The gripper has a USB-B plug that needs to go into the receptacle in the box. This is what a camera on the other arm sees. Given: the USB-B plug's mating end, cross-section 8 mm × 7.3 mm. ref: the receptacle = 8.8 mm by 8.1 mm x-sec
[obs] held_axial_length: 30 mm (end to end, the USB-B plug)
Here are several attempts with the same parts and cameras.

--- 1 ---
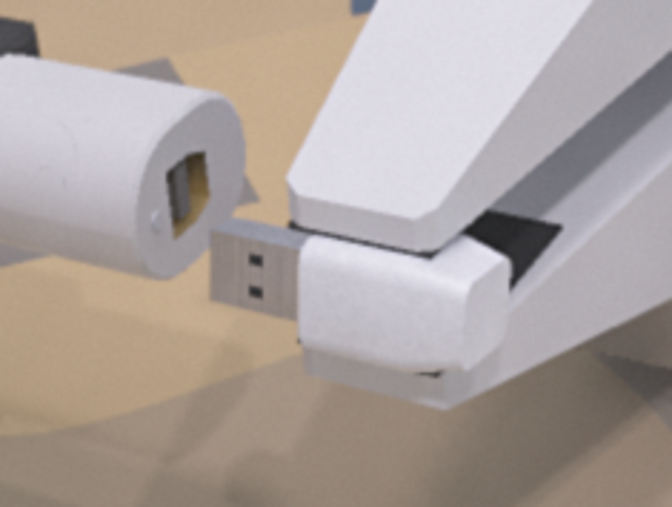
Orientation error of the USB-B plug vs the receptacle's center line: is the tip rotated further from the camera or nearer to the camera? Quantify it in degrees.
0 degrees
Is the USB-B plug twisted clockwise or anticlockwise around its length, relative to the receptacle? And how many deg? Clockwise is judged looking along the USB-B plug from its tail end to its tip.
Clockwise, 11 degrees
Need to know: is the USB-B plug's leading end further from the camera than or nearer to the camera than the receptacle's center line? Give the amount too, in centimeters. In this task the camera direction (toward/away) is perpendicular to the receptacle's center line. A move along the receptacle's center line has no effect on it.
Nearer, 0.94 cm
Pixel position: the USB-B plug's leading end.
[227, 254]

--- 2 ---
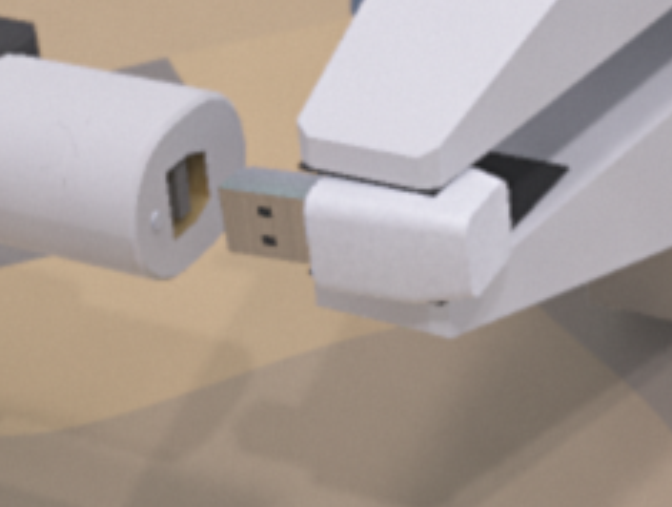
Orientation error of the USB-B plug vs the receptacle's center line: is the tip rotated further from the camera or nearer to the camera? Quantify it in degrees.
Further, 1 degree
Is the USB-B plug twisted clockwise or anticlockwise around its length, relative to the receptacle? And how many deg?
0 degrees
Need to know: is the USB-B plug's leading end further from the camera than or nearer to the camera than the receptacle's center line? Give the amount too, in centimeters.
Nearer, 0.14 cm
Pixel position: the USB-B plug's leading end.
[237, 204]

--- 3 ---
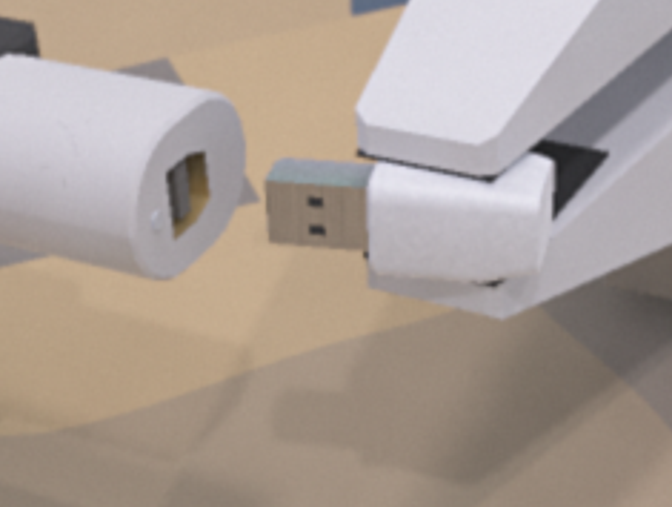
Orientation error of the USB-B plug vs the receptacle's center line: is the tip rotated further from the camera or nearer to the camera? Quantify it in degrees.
Nearer, 13 degrees
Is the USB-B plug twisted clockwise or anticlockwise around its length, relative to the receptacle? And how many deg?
0 degrees
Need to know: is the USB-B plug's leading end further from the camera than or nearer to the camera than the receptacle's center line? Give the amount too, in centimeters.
Further, 0.24 cm
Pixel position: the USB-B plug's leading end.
[274, 195]

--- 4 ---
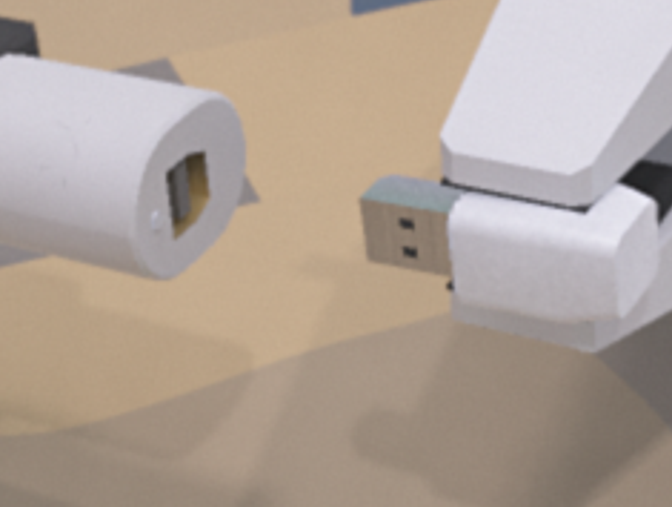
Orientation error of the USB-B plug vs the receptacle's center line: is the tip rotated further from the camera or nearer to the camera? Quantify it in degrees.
Further, 3 degrees
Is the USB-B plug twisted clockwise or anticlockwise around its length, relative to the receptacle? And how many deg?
Anticlockwise, 2 degrees
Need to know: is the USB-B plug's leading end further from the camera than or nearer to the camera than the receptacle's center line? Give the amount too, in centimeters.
Further, 0.36 cm
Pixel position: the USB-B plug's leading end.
[378, 212]

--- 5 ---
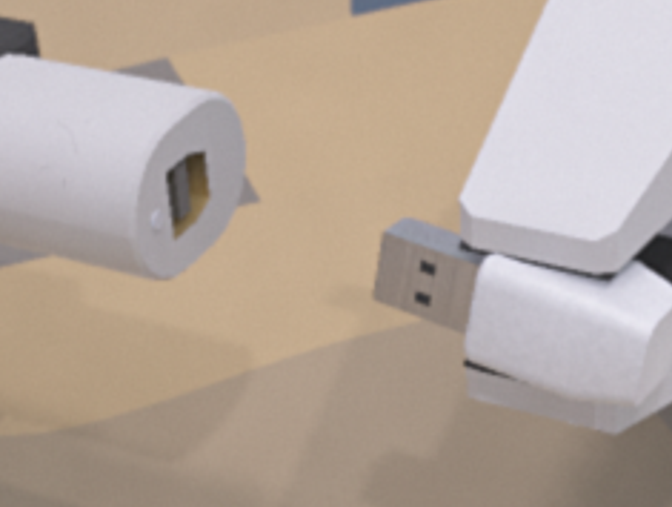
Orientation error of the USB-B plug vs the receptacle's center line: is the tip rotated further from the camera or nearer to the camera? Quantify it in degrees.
Nearer, 3 degrees
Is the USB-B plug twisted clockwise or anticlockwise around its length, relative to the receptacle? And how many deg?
Clockwise, 9 degrees
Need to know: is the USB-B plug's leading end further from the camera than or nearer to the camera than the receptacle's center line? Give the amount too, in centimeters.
Nearer, 0.30 cm
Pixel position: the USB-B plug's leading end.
[392, 253]

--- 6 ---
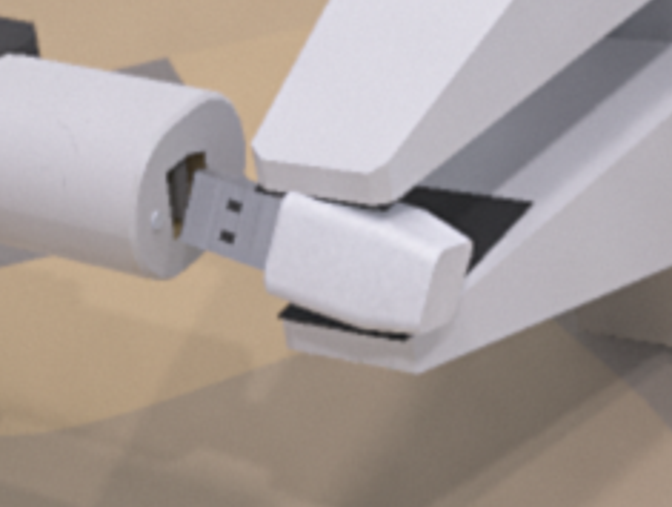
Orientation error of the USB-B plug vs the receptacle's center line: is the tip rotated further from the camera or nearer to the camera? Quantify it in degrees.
Nearer, 5 degrees
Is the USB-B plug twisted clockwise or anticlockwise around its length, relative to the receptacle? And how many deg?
Clockwise, 23 degrees
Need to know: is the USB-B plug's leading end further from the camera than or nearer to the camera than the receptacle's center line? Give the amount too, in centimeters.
Nearer, 0.13 cm
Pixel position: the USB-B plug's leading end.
[202, 202]
